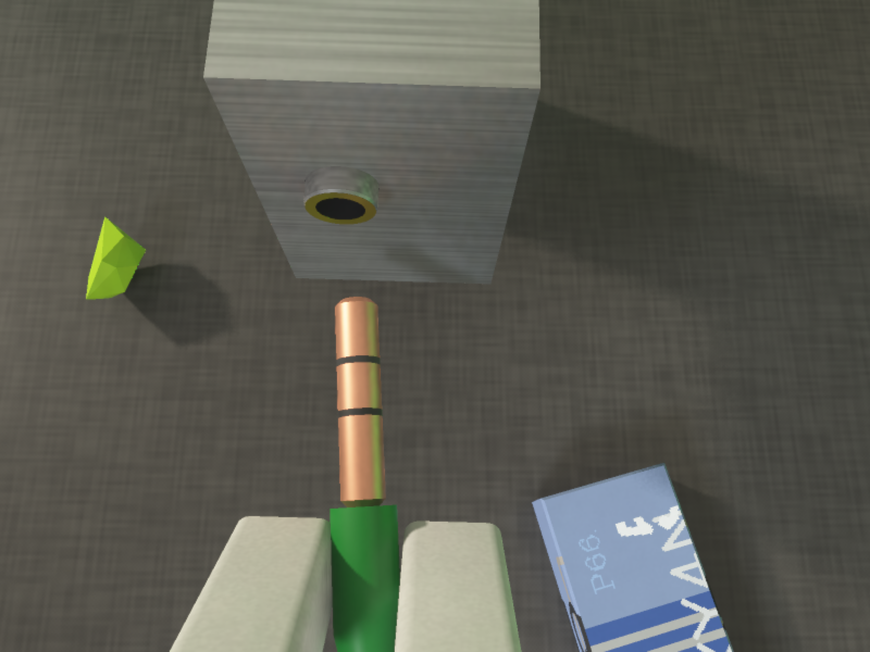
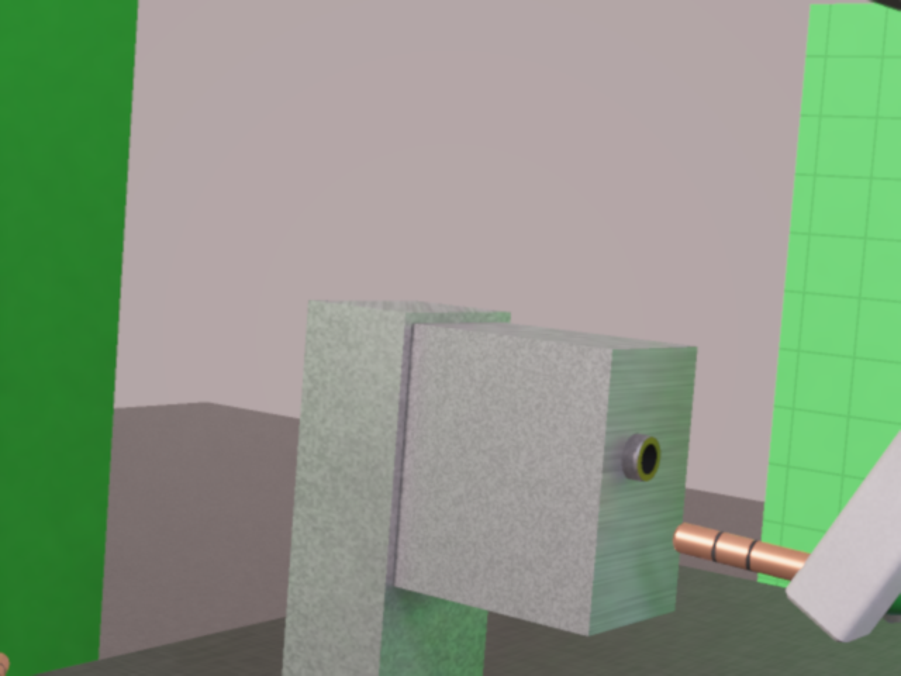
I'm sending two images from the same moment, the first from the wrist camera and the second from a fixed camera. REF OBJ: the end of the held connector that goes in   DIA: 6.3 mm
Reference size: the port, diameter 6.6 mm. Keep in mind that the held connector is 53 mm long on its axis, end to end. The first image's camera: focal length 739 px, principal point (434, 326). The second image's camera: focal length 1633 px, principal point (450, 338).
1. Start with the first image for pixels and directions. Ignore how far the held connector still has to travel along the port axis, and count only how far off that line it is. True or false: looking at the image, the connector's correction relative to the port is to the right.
False

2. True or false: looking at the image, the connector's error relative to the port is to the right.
True

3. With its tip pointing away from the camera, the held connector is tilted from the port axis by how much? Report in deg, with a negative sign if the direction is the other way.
-2.8

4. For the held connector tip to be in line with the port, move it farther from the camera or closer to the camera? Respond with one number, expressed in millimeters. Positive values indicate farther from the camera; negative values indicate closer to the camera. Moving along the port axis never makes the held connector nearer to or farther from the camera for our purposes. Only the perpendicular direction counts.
-14.9

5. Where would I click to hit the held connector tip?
(356, 300)

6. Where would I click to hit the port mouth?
(340, 209)

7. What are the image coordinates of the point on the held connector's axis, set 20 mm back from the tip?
(361, 435)

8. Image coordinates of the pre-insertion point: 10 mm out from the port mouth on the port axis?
(335, 279)

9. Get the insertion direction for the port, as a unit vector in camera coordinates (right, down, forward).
[0.03, -0.96, 0.29]

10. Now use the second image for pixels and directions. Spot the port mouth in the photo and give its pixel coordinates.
(649, 459)

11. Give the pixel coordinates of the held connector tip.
(677, 536)

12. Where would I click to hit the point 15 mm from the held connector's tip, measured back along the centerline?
(745, 553)

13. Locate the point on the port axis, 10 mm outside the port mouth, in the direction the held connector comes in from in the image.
(691, 466)

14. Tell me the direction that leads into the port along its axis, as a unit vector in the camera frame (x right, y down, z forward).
[-0.79, -0.11, 0.61]

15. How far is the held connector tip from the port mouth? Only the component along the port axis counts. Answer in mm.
7.7 mm

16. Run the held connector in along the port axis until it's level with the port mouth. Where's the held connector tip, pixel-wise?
(645, 530)

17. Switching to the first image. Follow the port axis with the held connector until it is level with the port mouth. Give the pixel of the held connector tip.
(359, 253)

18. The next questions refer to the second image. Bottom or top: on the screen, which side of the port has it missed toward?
bottom
